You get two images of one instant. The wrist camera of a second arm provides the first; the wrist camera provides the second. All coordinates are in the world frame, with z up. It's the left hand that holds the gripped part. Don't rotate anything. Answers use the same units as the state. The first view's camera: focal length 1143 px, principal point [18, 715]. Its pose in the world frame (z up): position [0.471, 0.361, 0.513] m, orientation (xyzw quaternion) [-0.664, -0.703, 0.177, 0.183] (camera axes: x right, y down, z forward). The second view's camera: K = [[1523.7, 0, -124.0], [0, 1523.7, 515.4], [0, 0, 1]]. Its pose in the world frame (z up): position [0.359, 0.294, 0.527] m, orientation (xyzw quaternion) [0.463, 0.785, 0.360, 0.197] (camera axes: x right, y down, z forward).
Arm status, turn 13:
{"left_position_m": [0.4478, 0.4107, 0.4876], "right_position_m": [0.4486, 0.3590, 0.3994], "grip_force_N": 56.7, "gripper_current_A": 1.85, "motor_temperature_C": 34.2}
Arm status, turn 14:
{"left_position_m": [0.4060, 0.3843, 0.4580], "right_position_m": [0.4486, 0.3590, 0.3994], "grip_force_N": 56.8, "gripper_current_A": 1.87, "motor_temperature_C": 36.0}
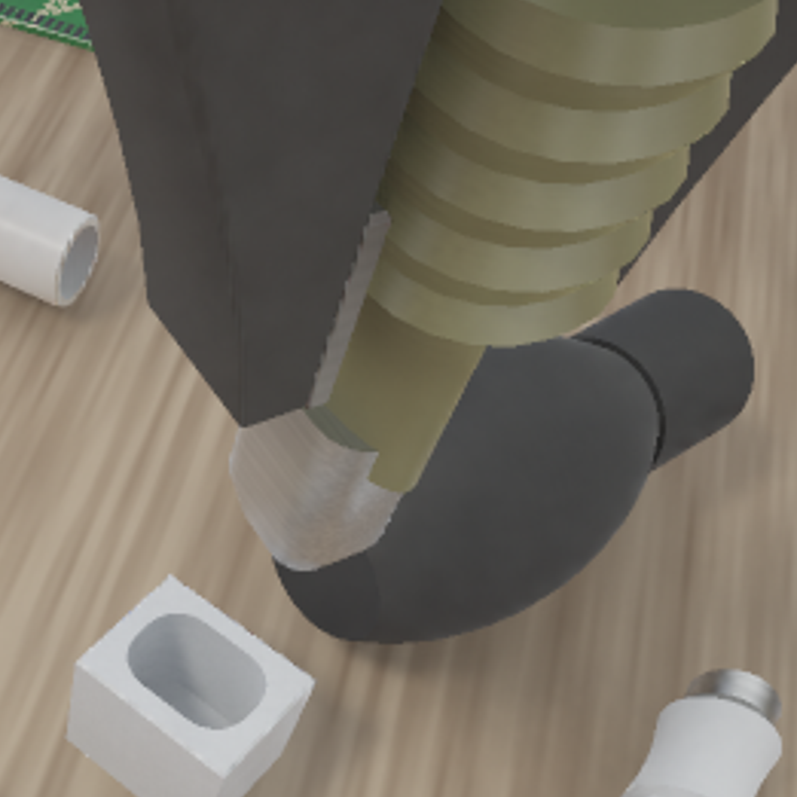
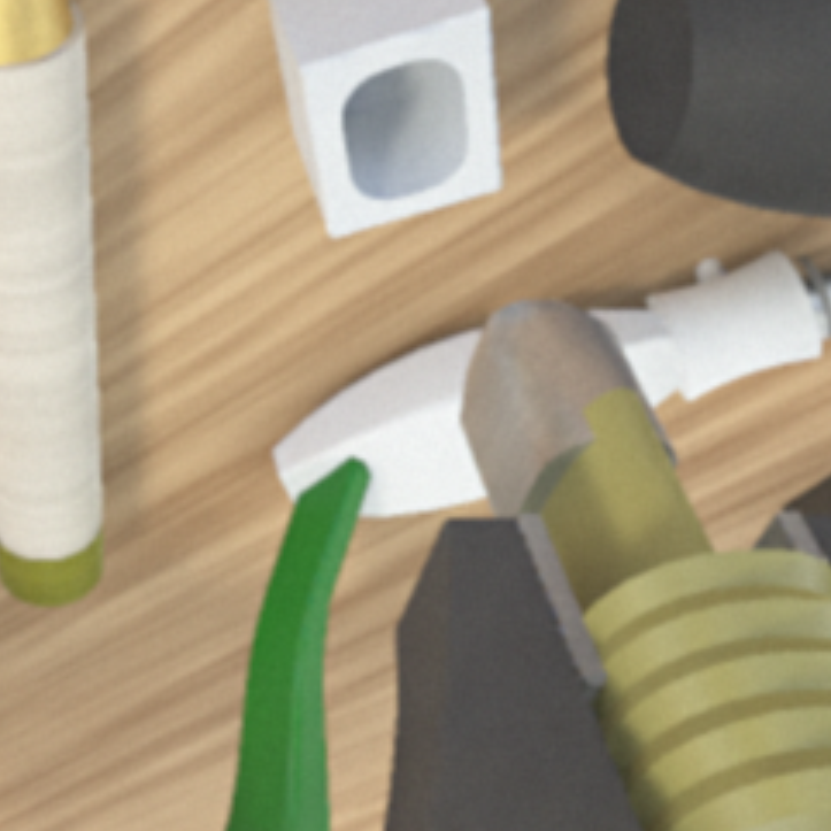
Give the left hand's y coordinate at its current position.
0.3843
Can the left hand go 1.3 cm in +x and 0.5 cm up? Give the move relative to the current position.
[0.0130, 0.0000, 0.0050]
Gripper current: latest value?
1.87 A
